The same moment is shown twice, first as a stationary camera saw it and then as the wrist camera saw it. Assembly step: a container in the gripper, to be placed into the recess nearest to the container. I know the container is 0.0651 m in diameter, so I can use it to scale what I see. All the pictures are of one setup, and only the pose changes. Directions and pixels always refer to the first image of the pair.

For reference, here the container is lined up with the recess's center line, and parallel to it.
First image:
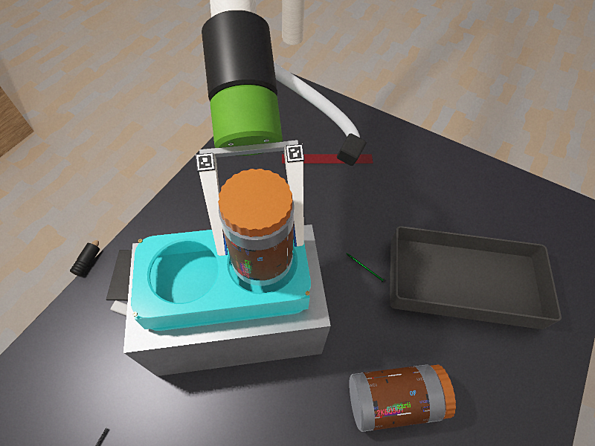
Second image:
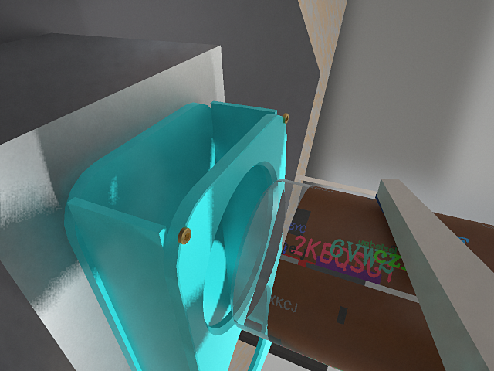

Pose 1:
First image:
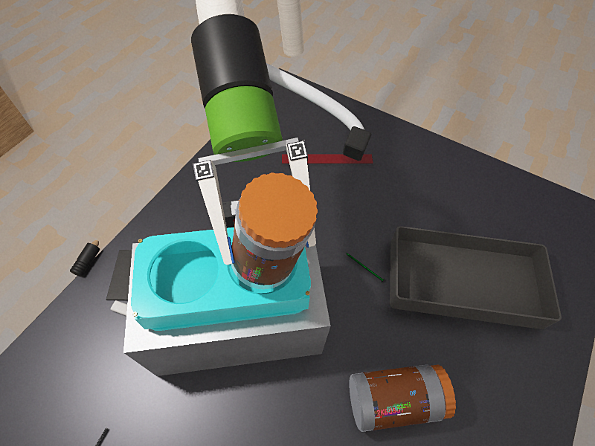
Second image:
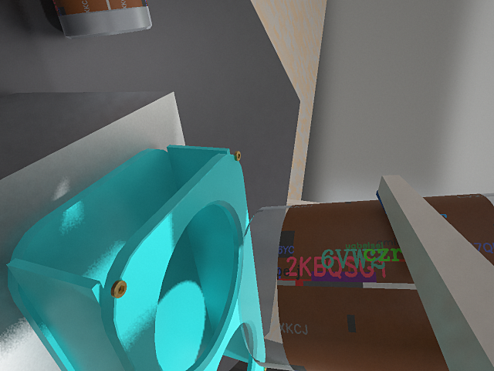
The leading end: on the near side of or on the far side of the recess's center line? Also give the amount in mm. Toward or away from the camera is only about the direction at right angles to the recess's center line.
near side, 9 mm

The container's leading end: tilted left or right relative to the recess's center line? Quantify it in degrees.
left, 9 degrees

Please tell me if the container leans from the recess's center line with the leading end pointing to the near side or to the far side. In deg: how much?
far side, 5 degrees

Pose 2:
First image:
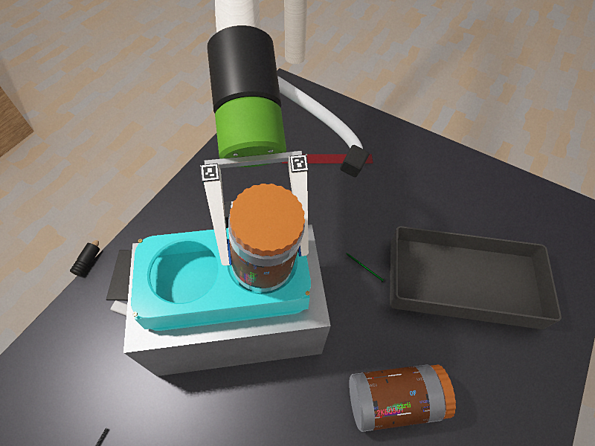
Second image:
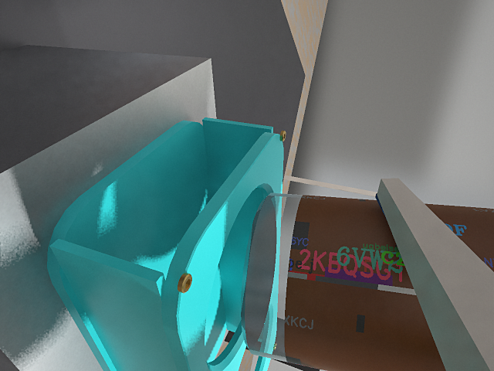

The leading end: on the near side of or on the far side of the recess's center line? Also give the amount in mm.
near side, 5 mm

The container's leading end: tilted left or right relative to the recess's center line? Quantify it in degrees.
left, 4 degrees

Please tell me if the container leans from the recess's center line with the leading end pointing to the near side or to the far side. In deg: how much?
far side, 6 degrees

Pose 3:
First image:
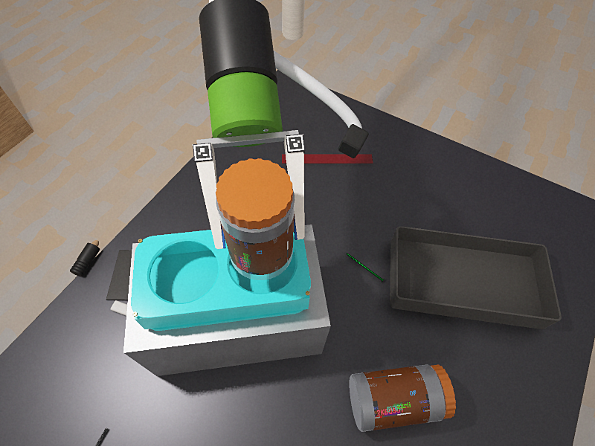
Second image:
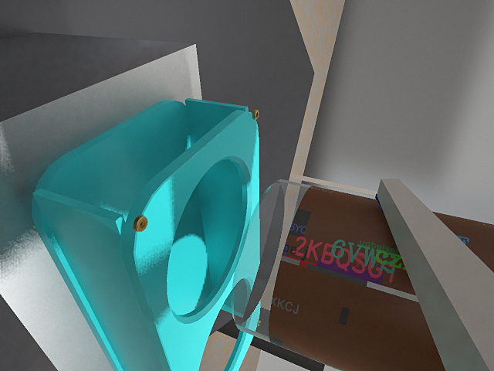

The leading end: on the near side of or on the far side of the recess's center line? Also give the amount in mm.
0 mm

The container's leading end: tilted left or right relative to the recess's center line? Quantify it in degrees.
0 degrees

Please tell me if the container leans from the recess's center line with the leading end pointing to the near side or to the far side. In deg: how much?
far side, 1 degree
